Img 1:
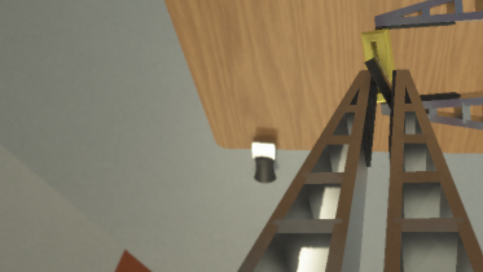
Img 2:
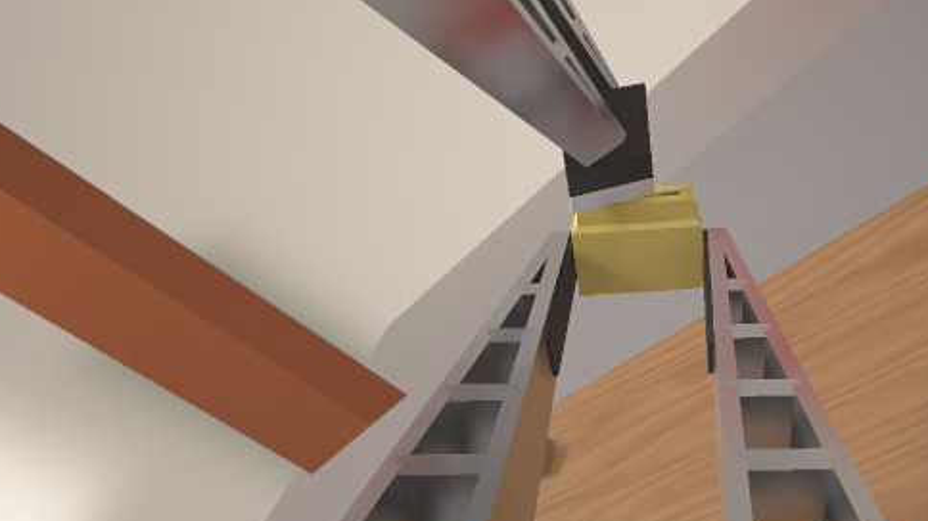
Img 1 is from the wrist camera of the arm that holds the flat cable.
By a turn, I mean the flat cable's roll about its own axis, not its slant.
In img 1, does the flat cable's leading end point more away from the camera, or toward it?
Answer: away

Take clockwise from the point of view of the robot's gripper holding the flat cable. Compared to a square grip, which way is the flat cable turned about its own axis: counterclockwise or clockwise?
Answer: counterclockwise

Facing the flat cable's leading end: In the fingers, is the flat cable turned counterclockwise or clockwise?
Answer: clockwise
